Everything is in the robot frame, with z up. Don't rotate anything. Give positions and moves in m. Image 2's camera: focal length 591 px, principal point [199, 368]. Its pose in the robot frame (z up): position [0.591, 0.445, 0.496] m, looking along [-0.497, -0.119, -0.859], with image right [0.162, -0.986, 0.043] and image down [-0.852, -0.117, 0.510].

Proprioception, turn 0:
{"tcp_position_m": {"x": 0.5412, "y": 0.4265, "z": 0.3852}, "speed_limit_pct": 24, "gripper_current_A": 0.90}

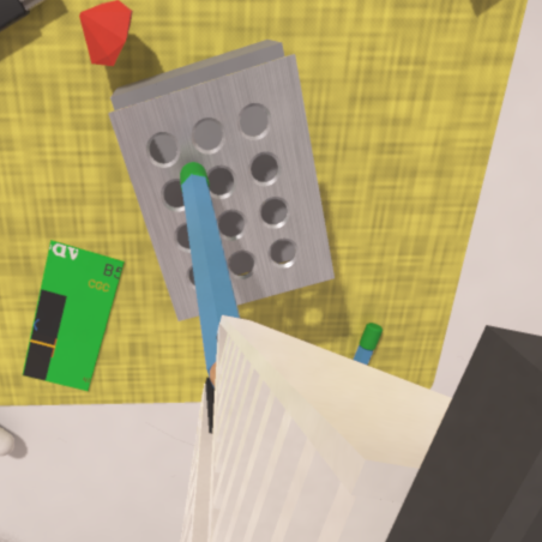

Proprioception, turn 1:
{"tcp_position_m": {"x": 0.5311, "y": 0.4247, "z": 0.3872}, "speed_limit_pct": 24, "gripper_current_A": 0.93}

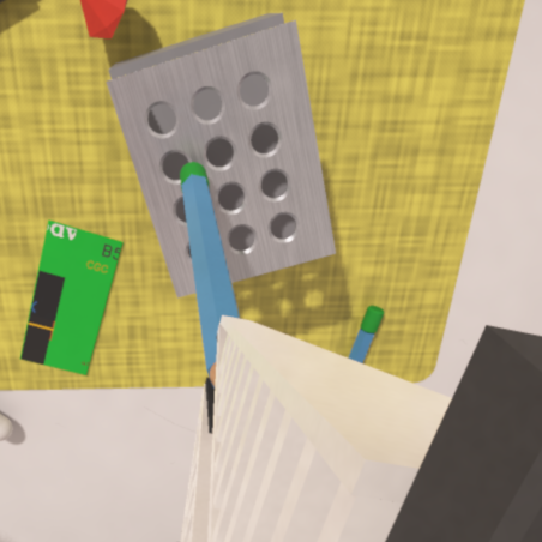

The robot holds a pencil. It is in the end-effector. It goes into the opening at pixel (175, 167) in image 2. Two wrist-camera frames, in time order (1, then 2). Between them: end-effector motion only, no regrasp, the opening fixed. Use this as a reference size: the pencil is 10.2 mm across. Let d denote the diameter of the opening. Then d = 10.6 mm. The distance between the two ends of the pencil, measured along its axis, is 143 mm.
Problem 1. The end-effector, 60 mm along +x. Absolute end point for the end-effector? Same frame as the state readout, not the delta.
{"x": 0.5911, "y": 0.4247, "z": 0.3872}
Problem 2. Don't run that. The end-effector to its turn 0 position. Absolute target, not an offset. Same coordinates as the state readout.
{"x": 0.5412, "y": 0.4265, "z": 0.3852}
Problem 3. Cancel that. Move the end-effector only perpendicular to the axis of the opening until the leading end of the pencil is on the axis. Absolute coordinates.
{"x": 0.5316, "y": 0.4312, "z": 0.3872}
